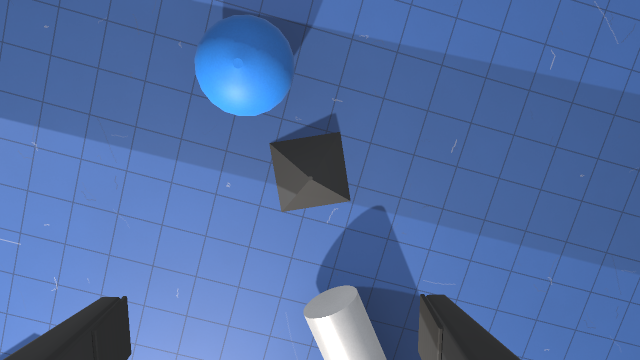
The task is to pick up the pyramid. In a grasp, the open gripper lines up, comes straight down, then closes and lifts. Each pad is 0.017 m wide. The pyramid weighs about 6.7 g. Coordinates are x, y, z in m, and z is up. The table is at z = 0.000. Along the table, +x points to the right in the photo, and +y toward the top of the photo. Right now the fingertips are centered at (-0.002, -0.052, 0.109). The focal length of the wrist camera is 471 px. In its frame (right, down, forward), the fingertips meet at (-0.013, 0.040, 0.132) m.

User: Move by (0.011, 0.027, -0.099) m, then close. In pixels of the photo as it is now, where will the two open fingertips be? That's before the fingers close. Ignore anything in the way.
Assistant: (227, 172) and (397, 172)

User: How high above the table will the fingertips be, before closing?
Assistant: 0.010 m

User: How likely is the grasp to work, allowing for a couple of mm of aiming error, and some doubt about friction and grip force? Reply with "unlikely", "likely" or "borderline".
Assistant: unlikely

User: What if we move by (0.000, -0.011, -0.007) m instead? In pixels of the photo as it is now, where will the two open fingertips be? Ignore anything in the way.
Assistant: (141, 346) and (412, 344)

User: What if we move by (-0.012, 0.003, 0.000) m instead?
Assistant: (84, 314) and (376, 312)

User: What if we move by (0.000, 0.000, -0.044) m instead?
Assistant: (174, 267) and (392, 266)

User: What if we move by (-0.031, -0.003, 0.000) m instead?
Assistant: (19, 336) and (309, 333)

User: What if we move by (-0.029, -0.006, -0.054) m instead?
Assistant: (108, 273) and (314, 272)
